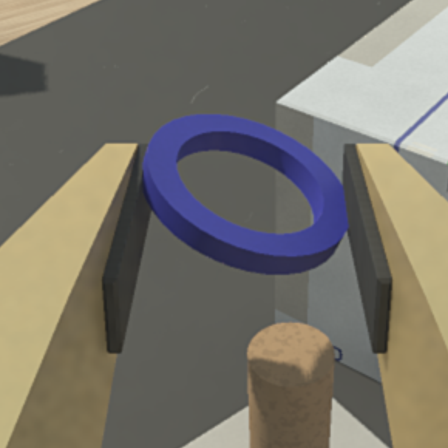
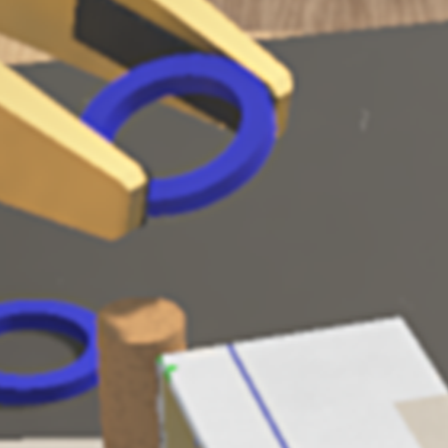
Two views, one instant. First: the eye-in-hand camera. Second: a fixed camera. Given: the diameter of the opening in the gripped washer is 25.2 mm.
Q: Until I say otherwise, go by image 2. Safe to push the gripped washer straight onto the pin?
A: Not yet. Tilt the gripped washer's rear end 13.5° right and 15.0° farther from the camera, pivoting on its lower end. Move the gripped washer 8 mm left and 4 mm closer to the camera. Then slide it straight on.
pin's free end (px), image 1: (291, 353)
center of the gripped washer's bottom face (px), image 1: (242, 199)
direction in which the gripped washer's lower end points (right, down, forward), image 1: [-0.33, 0.76, 0.56]
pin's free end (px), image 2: (139, 319)
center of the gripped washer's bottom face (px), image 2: (178, 144)
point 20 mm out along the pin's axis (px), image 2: (134, 219)
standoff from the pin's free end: 32 mm
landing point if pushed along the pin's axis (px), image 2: (184, 307)
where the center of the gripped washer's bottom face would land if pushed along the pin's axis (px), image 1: (245, 339)
